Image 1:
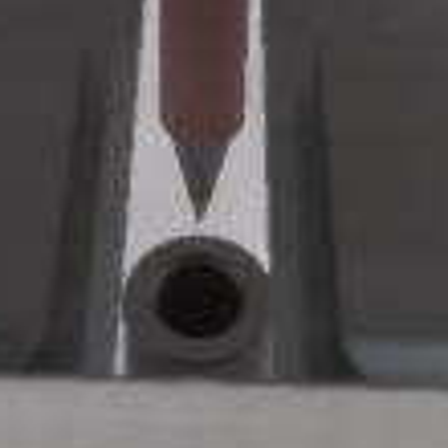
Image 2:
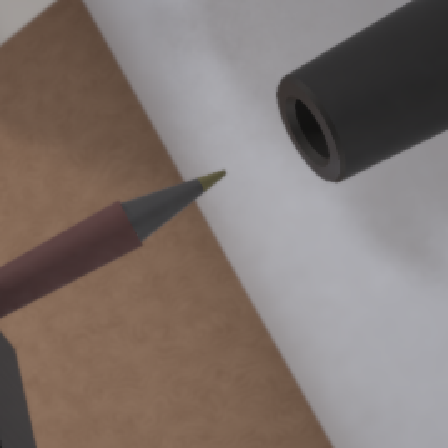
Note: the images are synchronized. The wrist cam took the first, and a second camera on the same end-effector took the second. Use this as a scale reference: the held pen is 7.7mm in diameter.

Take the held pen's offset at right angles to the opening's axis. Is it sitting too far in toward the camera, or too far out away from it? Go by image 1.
Too far out away from it

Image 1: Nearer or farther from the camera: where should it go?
nearer
